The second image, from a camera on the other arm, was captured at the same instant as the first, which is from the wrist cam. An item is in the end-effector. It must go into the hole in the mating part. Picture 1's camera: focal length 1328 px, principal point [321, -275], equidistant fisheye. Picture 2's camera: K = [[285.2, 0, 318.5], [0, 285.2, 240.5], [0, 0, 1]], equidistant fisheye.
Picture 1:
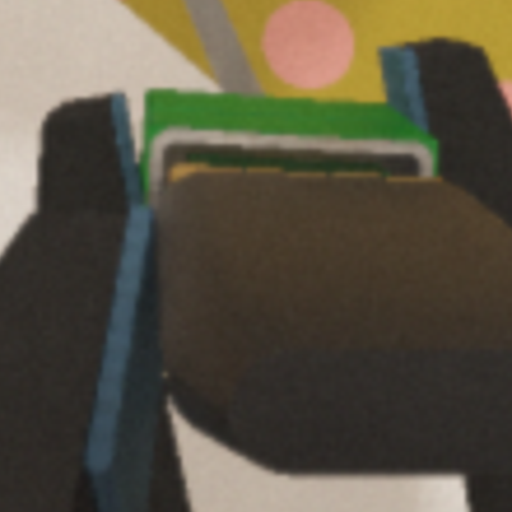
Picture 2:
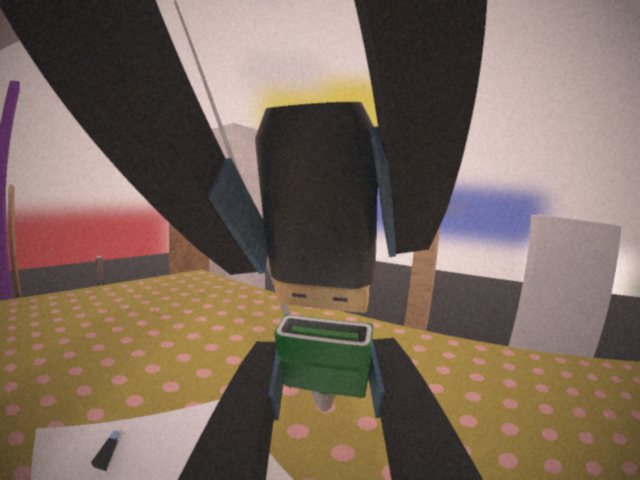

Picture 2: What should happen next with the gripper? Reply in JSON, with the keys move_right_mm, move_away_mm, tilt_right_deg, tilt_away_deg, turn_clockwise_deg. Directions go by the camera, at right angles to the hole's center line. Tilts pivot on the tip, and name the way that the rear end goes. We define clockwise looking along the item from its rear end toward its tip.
{"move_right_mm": 0.0, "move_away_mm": 0.0, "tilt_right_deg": 0, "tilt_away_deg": 0, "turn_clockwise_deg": 0}
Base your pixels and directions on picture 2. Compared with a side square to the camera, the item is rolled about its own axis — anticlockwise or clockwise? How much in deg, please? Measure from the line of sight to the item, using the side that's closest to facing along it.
clockwise, 14.8 degrees
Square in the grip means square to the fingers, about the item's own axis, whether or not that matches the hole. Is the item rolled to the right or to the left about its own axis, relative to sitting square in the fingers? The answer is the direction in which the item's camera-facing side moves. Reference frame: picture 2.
left
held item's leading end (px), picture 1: [306, 208]
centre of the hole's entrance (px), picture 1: [292, 184]
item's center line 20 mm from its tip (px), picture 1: [346, 275]
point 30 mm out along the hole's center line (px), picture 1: [348, 277]
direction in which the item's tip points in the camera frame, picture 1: [-0.14, 0.13, 0.98]
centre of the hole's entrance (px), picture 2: [324, 329]
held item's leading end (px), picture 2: [322, 301]
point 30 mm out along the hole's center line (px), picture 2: [318, 222]
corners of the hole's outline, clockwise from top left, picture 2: [287, 317], [367, 326], [365, 342], [279, 332]
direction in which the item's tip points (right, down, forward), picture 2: [0.05, 0.92, 0.39]
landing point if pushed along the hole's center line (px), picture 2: [324, 330]
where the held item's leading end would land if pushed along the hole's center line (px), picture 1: [292, 184]
